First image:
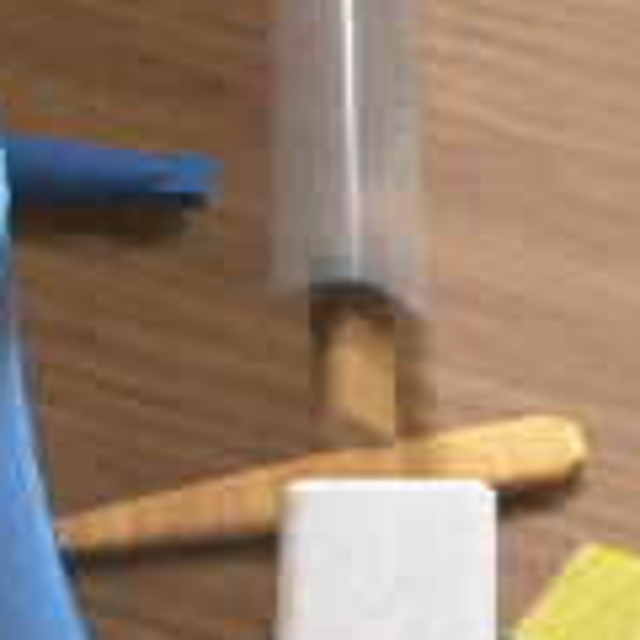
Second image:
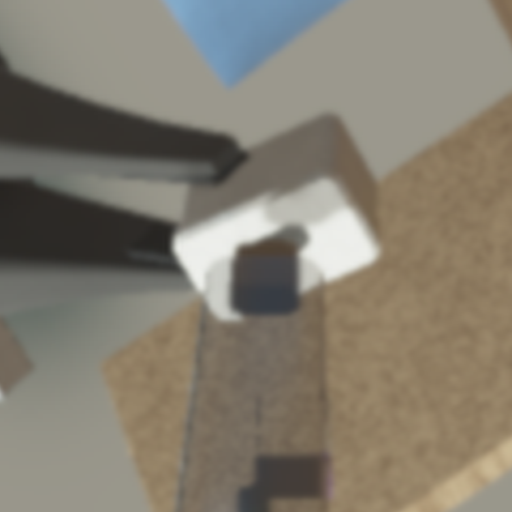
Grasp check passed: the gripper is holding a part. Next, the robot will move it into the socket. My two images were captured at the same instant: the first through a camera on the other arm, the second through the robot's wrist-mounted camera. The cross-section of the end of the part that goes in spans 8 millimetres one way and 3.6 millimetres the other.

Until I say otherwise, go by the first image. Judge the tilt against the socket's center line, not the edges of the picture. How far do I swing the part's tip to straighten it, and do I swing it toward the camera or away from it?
4°, away from the camera
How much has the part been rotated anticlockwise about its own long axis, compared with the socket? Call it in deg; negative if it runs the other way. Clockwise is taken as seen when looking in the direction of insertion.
-27
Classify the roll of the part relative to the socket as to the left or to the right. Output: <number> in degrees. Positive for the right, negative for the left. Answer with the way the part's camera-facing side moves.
-27
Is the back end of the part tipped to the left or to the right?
left
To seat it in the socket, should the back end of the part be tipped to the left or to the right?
right
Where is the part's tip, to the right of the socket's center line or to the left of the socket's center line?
left
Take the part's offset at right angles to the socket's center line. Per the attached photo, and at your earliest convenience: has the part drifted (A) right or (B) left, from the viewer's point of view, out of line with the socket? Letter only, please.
B
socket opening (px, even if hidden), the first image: [387, 518]
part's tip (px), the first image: [355, 435]
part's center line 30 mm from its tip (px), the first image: [344, 48]
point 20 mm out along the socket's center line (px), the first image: [393, 231]
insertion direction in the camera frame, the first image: [0.00, 0.87, -0.49]
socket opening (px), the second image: [278, 245]
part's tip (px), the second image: [266, 253]
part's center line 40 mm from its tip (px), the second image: [256, 445]
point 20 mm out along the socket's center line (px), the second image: [268, 340]
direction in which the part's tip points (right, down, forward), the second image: [0.01, -0.26, 0.97]
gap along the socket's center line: 5.5 mm
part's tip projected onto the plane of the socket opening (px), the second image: [269, 229]
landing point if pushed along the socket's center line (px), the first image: [352, 518]
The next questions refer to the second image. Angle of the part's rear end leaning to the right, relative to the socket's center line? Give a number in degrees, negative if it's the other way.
1
